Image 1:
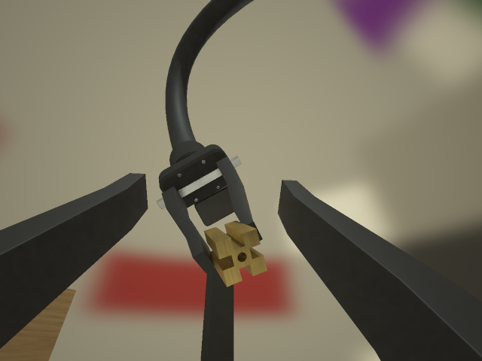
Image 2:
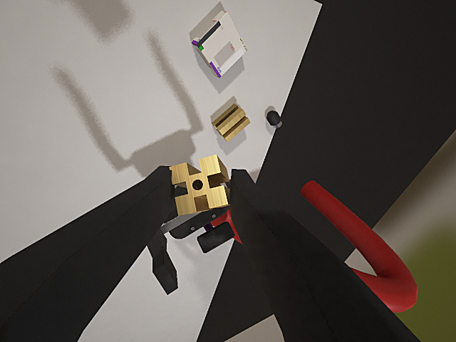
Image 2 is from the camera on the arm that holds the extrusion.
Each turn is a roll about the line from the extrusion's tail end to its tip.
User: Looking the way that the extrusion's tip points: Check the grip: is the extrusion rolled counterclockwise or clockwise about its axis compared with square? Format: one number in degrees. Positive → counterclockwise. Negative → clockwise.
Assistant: 15.2
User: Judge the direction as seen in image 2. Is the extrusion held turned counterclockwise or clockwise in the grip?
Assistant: counterclockwise
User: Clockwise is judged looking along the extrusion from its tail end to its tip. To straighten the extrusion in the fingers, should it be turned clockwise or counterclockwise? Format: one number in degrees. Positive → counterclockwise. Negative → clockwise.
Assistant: -15.2
